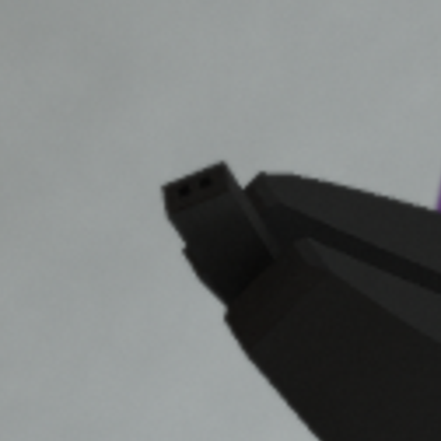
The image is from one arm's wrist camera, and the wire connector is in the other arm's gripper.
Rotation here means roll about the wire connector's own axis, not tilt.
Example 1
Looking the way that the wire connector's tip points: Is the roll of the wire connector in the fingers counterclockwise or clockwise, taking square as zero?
Counterclockwise
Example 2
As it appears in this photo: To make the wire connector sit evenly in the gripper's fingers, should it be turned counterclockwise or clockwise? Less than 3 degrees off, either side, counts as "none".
Counterclockwise
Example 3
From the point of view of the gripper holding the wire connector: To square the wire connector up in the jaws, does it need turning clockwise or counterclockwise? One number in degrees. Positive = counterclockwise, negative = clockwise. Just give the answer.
-16.2
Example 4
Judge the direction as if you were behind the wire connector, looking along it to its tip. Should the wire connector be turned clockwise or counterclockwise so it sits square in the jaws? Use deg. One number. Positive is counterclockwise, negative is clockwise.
-16.2
